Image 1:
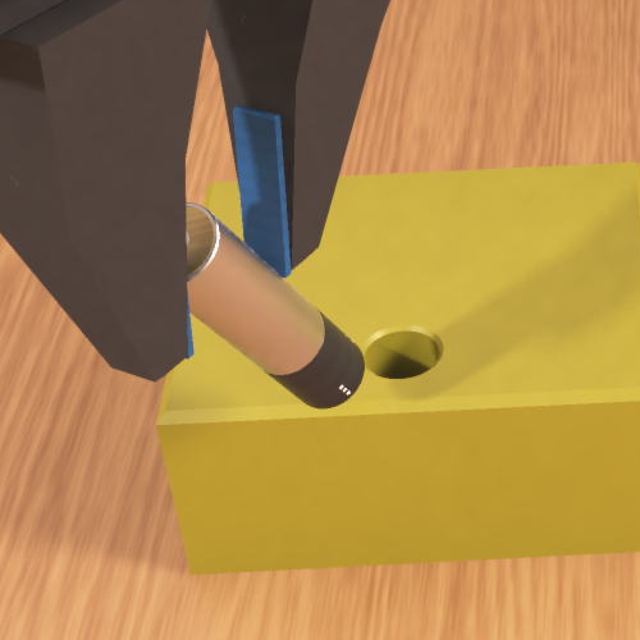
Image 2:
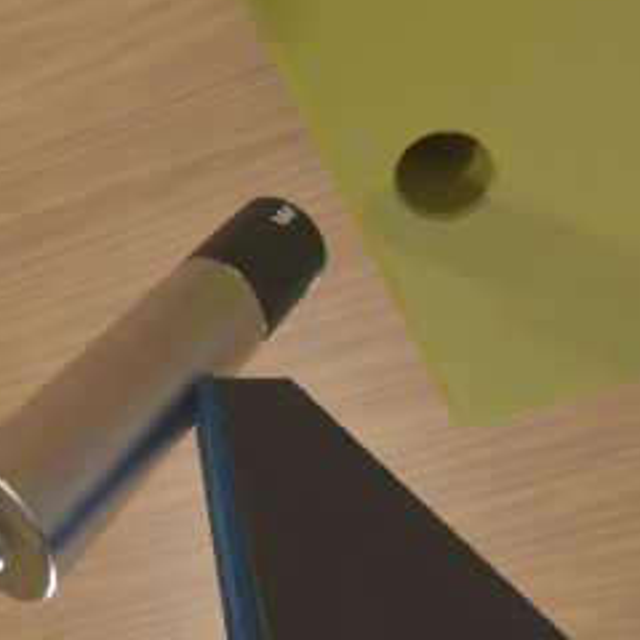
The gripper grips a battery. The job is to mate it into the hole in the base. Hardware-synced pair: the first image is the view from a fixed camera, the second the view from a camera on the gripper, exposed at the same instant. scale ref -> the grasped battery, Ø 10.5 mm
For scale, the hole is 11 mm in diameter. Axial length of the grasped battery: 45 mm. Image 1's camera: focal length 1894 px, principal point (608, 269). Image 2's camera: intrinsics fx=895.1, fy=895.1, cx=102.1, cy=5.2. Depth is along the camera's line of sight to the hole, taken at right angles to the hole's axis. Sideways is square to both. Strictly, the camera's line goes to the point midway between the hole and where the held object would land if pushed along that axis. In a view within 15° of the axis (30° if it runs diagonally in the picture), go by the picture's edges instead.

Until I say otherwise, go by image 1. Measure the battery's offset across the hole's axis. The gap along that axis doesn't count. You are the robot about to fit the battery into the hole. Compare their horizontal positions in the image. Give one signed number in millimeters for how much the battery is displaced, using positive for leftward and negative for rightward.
+10.3 mm
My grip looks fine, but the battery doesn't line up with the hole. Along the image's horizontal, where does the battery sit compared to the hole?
To the left of it.
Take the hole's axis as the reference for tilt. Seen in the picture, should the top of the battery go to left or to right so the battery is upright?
right
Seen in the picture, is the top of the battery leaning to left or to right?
left
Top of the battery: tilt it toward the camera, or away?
Away
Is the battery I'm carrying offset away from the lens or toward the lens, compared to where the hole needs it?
It's offset toward the lens.
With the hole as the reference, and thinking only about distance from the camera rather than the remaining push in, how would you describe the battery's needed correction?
Further from the camera
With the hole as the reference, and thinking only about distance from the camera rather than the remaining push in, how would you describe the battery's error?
Closer to the camera than the target
